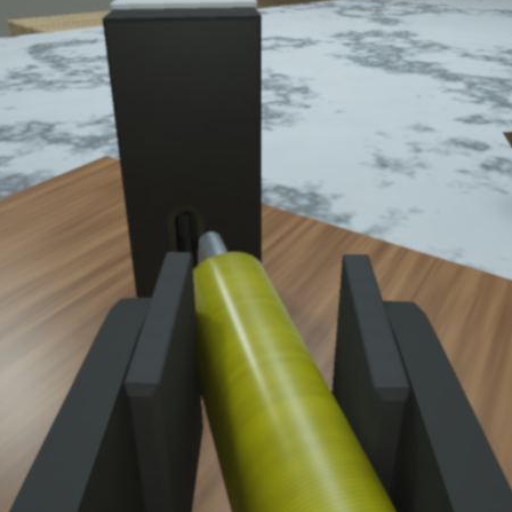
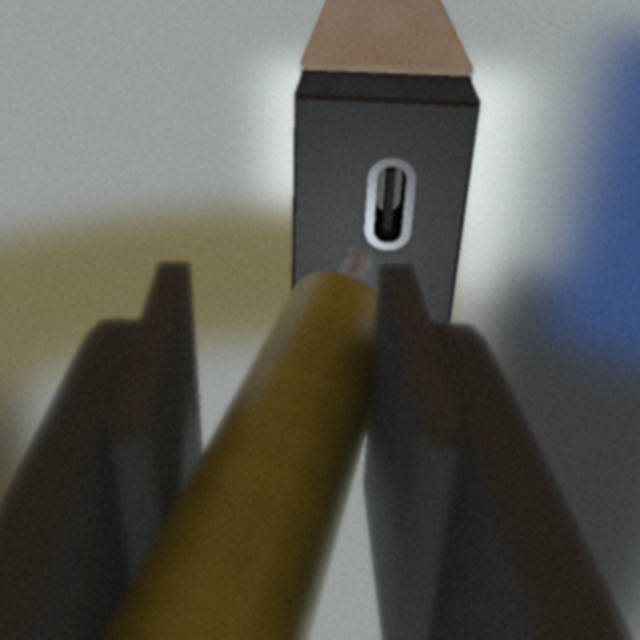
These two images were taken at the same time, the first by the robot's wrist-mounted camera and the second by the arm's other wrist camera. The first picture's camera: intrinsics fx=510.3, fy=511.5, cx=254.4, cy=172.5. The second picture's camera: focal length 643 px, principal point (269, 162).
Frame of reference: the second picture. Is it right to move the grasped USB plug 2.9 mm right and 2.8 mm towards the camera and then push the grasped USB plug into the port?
Not yet. Tilt the grasped USB plug's rear end 11° right, pivoting on its leading end. Turn it 3° counterclockwise, as seen from its rear end. Then make that move, and guide it straight in.
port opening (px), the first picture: (187, 240)
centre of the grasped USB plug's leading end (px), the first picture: (209, 263)
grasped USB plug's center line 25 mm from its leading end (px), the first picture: (287, 465)
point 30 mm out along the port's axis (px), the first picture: (181, 447)
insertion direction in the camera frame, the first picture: [-0.10, -0.41, 0.91]
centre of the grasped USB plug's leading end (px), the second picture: (357, 285)
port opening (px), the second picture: (389, 205)
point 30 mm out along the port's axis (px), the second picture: (397, 450)
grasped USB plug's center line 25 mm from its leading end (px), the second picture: (255, 538)
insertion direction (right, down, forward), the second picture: [0.15, -0.41, 0.90]
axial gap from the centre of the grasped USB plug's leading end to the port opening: 9.9 mm
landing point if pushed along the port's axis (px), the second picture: (360, 228)
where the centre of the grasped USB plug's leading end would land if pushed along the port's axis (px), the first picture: (207, 219)

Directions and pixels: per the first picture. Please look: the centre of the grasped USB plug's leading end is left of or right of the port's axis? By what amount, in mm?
right, 2.6 mm

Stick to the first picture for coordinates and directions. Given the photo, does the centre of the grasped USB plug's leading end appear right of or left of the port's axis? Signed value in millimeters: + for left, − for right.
-2.6
